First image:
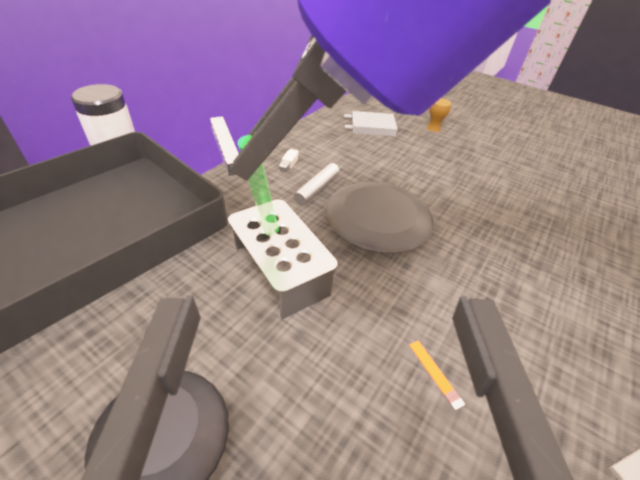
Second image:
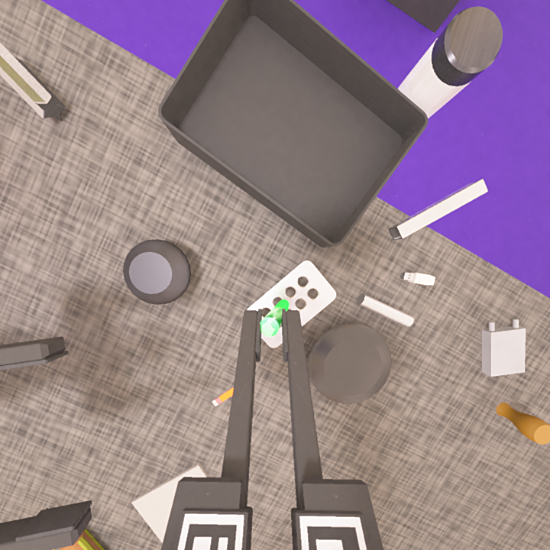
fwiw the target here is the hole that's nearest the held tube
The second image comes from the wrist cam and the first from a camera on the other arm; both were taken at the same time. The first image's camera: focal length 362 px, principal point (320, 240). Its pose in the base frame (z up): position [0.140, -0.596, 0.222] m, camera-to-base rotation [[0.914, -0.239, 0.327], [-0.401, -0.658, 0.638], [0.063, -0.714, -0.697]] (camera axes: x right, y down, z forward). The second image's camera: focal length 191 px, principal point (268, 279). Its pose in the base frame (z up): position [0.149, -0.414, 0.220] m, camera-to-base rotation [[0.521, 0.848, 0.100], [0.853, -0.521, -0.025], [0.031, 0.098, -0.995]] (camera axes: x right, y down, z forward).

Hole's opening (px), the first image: (273, 250)
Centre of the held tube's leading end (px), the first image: (271, 230)
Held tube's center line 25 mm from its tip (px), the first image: (265, 207)
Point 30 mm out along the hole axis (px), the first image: (271, 218)
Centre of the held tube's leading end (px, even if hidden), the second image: (284, 304)
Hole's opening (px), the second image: (278, 302)
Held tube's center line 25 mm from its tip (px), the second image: (280, 309)
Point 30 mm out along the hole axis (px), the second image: (281, 310)
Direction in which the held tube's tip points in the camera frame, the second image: [0.18, -0.02, 0.98]
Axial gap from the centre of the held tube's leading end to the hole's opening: 15.5 mm
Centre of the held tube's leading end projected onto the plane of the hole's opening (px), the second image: (282, 301)
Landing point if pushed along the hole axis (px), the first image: (272, 246)
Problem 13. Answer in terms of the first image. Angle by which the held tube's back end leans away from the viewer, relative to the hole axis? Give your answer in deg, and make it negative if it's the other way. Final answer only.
-10.5
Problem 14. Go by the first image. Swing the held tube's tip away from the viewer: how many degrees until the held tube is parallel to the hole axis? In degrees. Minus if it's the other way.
-10.5
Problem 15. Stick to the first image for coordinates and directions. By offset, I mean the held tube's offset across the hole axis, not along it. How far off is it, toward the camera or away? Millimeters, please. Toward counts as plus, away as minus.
-4.3 mm
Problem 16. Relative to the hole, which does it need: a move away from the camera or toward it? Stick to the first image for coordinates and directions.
toward
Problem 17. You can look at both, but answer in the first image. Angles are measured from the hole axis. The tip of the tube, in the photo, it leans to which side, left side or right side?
right
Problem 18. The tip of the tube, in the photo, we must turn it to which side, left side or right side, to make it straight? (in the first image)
left
